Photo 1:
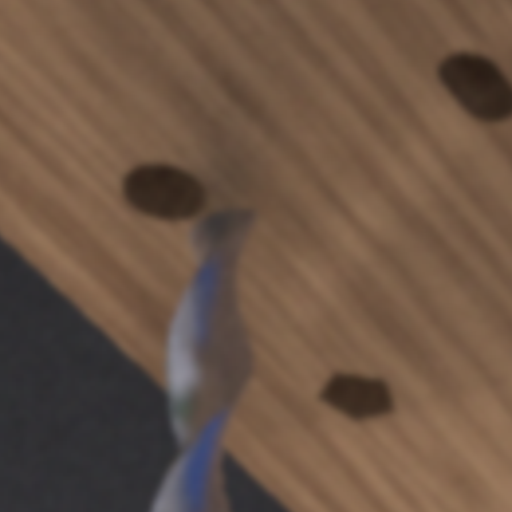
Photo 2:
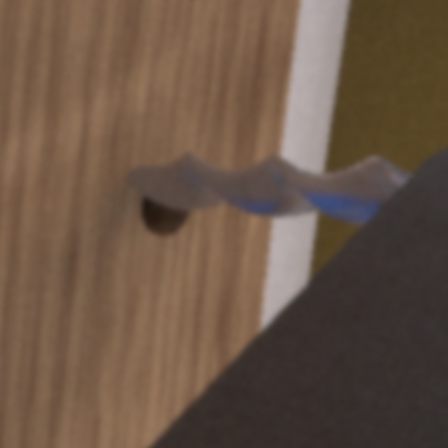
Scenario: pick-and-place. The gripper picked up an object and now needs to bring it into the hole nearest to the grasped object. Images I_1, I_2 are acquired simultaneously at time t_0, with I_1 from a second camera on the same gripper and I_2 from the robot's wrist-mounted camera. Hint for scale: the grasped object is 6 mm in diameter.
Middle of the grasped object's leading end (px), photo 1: (223, 223)
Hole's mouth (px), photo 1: (164, 192)
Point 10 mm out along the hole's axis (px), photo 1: (140, 298)
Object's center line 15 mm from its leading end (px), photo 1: (206, 400)
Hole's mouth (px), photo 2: (165, 208)
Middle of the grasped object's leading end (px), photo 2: (151, 178)
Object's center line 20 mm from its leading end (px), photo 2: (258, 184)
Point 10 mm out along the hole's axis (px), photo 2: (217, 223)
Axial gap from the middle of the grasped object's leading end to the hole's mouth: 2 mm
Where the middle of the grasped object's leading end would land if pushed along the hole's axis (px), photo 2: (144, 176)
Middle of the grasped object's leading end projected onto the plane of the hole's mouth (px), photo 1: (226, 208)
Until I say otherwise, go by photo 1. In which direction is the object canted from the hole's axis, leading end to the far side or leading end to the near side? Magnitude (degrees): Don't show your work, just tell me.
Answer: 4° to the near side
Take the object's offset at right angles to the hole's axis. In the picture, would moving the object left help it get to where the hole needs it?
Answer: Yes
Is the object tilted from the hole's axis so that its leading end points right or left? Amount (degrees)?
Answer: 5° left
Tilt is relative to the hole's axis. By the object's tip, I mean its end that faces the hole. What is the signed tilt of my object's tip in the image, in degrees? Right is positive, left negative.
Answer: -5°
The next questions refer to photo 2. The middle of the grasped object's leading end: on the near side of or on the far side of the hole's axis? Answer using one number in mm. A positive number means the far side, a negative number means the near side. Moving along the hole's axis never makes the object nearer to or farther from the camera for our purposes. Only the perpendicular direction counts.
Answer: -4
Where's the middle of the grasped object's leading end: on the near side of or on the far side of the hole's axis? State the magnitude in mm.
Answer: 4 mm to the near side
